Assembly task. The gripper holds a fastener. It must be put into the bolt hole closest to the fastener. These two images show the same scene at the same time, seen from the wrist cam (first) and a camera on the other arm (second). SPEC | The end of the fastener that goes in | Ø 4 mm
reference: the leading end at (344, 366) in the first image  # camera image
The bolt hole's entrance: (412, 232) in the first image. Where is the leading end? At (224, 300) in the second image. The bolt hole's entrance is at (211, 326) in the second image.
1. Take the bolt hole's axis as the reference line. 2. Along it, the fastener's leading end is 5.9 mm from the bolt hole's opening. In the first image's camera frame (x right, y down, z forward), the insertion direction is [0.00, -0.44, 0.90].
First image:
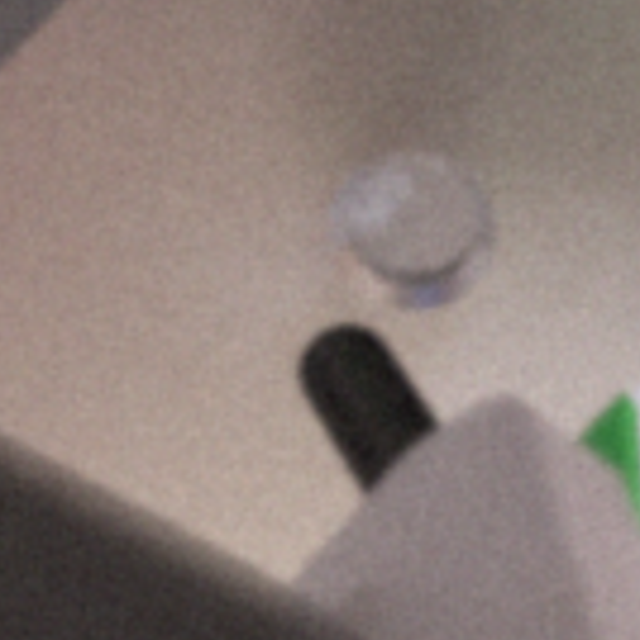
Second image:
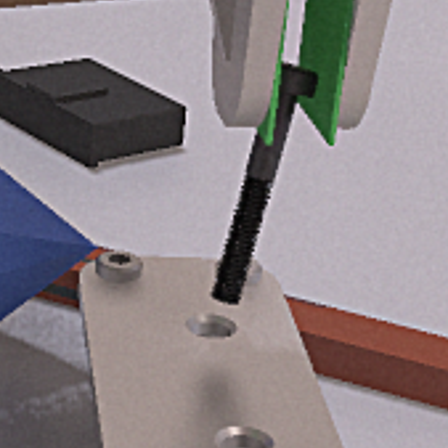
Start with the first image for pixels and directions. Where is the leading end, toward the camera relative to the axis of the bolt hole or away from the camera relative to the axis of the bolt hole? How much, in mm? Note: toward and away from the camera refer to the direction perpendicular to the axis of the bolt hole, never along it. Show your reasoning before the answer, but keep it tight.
The first image: leading end at (344, 366), bolt hole at (412, 232)
The second image: leading end at (224, 300), bolt hole at (211, 326)
Let g be the gap along the axis, d the offset away from the first image's camera, and s the offset to the right in the first image
s ≈ -2.1 mm
In the first image it looks 5.5 mm out along the axis: 0.35 g + 0.94 d + 0.02 s = 5.5
In the second image it looks 3.4 mm out along the axis: 0.89 g - 0.3 d + 0.34 s = 3.4
Solving: g = 5.9 mm, d = 3.7 mm
Answer: away, 3.7 mm
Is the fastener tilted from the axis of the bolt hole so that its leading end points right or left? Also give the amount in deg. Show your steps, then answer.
Leading end at (344, 366)
10 mm back along its center line: (408, 469)
If it were straight, that would be at (329, 474)
The difference has a component of 78.0 px right
At about 27.66 px/mm, that's 78.0 / 27.66 = 2.8 mm
Its tail end leans asin(2.8 / 10) = 16° that way, so its leading end points left
Answer: left, 16 degrees
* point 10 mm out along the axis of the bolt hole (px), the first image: (403, 326)
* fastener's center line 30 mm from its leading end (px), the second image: (289, 70)
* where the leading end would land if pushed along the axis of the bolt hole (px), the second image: (220, 341)
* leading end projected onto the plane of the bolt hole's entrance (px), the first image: (351, 310)
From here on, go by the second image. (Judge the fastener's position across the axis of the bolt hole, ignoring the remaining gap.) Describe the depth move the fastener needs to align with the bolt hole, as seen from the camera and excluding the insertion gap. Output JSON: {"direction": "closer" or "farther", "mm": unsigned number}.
{"direction": "farther", "mm": 4.0}
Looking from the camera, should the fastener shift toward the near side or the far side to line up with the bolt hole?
Far side
